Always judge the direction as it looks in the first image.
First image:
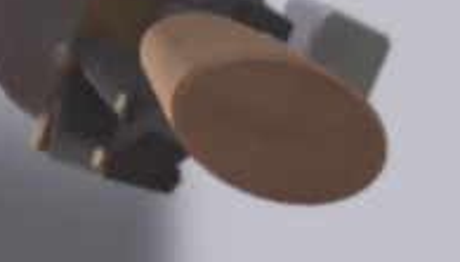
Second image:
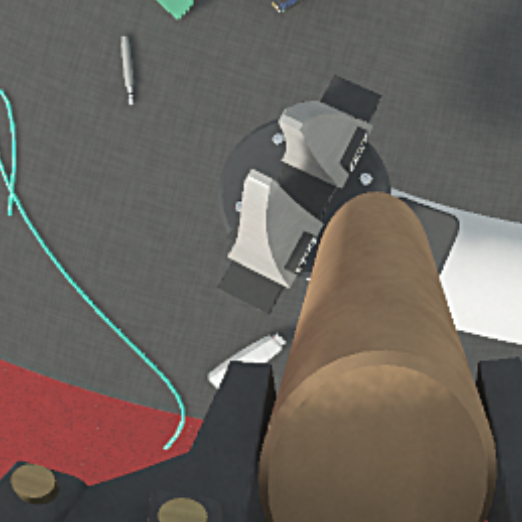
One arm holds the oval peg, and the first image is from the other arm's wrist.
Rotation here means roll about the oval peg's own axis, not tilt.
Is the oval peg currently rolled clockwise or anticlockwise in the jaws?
Anticlockwise
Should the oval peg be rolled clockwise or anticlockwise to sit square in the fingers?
Clockwise
